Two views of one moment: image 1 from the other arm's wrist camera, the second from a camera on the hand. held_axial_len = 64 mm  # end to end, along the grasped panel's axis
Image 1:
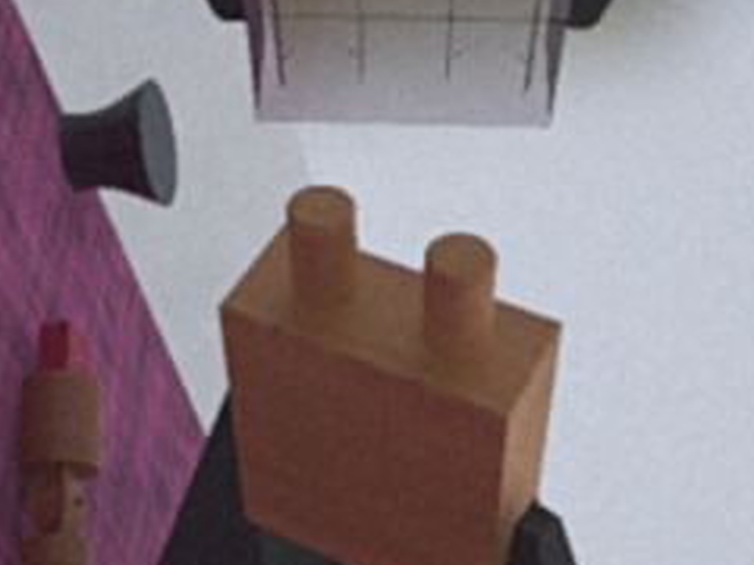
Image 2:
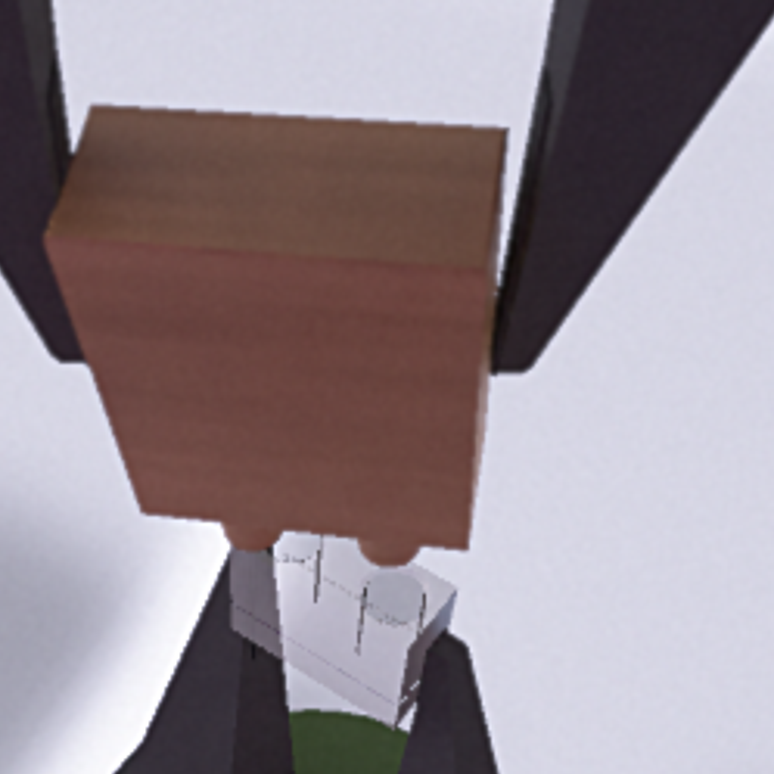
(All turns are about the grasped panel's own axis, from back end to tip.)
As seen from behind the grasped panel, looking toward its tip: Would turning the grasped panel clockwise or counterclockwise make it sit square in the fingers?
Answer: counterclockwise
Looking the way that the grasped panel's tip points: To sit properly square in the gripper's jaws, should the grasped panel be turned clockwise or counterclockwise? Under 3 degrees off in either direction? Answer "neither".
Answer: counterclockwise
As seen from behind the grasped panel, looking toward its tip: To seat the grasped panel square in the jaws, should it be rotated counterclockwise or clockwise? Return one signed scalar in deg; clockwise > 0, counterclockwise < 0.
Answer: -9.1
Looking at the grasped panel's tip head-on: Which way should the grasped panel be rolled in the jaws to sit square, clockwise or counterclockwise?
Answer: clockwise
